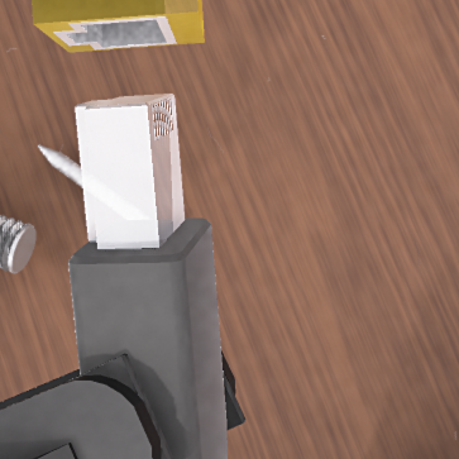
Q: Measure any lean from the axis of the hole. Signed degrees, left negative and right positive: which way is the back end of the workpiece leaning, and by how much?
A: +2°

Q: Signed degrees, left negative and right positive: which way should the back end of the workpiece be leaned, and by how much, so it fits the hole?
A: -2°

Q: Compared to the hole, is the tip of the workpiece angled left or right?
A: Left.

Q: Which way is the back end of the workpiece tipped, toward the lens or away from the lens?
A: Away from the lens

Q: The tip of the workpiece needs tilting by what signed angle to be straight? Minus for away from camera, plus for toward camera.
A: -11°

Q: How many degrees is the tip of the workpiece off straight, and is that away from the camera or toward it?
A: 11°, toward the camera

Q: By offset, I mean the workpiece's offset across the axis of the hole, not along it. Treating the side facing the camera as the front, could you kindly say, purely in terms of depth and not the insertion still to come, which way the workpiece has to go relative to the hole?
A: Toward the front

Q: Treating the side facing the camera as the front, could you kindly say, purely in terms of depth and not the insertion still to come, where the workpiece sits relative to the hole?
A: Behind it

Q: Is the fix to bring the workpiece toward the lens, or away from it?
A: Toward the lens, 4.2 mm.
